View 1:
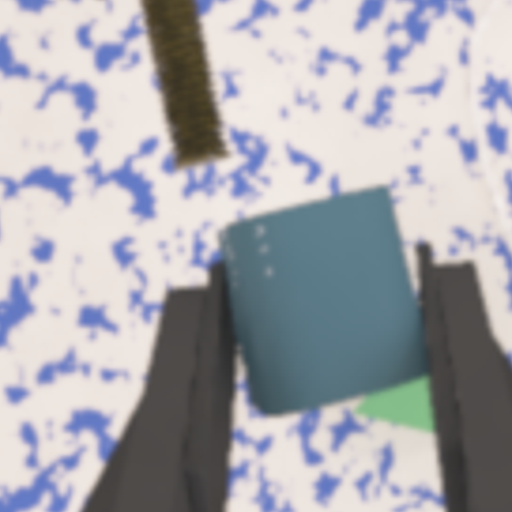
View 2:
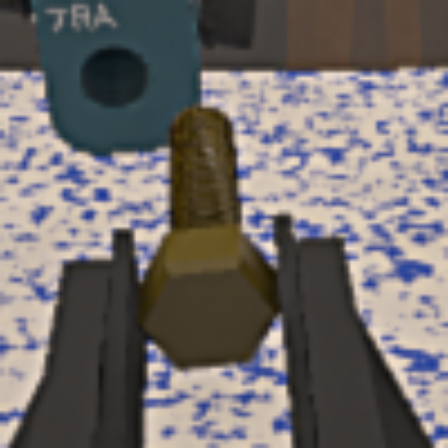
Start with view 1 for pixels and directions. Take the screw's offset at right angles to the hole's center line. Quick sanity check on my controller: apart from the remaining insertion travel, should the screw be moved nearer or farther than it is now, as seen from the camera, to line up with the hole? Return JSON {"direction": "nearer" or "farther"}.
{"direction": "nearer"}
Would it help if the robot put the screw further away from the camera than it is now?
No
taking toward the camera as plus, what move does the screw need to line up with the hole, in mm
+2 mm
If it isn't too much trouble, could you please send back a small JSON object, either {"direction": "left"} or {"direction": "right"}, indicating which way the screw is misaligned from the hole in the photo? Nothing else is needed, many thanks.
{"direction": "left"}
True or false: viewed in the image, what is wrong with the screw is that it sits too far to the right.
False
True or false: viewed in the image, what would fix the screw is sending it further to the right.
True
